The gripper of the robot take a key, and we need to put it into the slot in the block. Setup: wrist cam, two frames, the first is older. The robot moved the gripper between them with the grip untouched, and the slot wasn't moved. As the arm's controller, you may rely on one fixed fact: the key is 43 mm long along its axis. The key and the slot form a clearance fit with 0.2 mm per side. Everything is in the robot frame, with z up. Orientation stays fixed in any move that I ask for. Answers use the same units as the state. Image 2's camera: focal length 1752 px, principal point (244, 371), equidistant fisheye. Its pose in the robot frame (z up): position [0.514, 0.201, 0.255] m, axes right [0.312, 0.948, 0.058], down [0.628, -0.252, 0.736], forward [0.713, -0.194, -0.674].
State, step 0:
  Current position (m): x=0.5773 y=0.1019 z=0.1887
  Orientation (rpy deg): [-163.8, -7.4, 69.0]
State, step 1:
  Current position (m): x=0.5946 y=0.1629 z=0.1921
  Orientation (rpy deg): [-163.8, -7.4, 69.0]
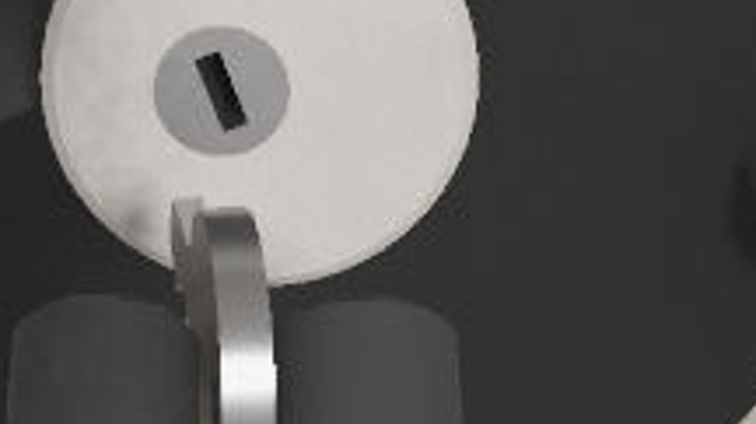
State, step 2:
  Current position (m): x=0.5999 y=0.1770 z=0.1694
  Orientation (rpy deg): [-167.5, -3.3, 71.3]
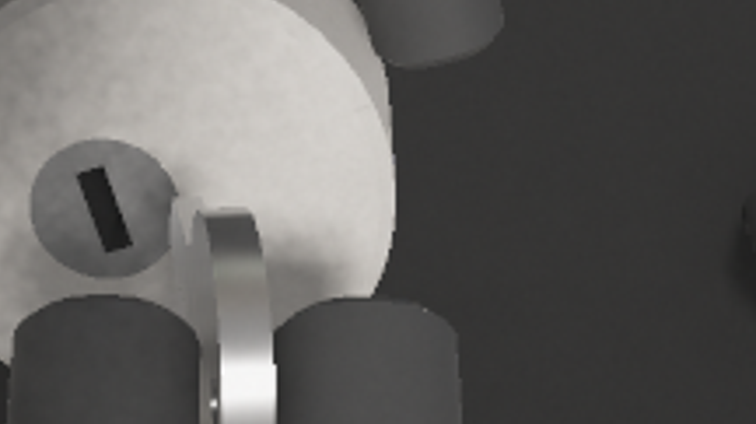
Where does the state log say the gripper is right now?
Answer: x=0.5999 y=0.1770 z=0.1694
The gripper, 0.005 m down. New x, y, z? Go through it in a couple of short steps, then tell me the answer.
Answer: Now at x=0.5999 y=0.1770 z=0.1694
Move by x=0.0000 y=0.0000 z=-0.0050
x: 0.5999 + 0.0000 = 0.5999
y: 0.1770 + 0.0000 = 0.1770
z: 0.1694 - 0.0050 = 0.1644
=> x=0.5999 y=0.1770 z=0.1644
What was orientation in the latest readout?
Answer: [-167.5, -3.3, 71.3]
